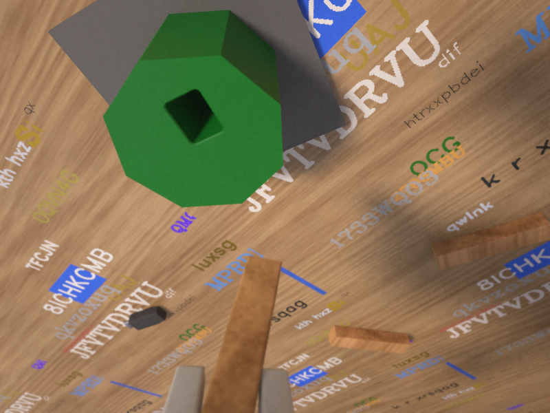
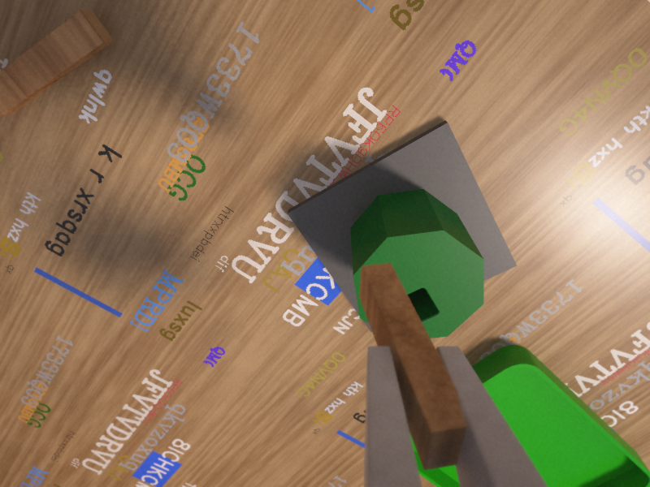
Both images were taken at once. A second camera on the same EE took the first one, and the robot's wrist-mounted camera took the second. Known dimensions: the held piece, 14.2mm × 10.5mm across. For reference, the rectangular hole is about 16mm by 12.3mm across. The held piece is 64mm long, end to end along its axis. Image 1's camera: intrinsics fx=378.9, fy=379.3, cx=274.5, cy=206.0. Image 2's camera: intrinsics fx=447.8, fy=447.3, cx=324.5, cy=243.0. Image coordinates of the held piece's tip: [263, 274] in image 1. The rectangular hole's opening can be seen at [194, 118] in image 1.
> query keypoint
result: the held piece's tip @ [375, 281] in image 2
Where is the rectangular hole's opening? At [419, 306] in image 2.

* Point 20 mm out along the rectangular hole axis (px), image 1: [185, 153]
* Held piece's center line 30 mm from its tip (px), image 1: [242, 361]
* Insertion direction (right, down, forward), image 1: [-0.04, -0.66, 0.75]
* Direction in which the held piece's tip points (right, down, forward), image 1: [0.15, -0.58, 0.80]
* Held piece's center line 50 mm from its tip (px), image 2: [427, 398]
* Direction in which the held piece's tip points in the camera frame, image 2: [-0.17, -0.52, 0.84]
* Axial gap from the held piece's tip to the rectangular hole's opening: 33.4 mm
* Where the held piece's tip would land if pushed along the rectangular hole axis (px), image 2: [369, 237]
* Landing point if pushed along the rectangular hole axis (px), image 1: [262, 204]
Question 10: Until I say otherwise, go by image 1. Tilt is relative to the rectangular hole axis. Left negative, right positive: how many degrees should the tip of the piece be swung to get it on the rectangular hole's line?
-11°
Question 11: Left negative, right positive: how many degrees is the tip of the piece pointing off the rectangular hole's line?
11°
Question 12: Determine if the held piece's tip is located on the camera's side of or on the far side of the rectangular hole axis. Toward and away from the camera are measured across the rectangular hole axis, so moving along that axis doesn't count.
Far side
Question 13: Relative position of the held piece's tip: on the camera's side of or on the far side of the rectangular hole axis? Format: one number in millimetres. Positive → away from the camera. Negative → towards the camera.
+33.0
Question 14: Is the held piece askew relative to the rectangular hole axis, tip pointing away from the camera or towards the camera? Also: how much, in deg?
Away, 4°
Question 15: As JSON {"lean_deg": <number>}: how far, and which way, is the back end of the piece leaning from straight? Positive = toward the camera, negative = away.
{"lean_deg": 4}
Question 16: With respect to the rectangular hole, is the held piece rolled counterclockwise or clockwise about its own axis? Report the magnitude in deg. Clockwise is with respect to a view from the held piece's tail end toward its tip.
Clockwise, 32°
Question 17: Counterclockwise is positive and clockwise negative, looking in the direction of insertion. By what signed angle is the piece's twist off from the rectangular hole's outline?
-32°
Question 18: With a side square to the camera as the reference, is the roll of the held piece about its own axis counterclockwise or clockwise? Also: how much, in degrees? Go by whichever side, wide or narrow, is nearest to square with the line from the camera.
Counterclockwise, 4°
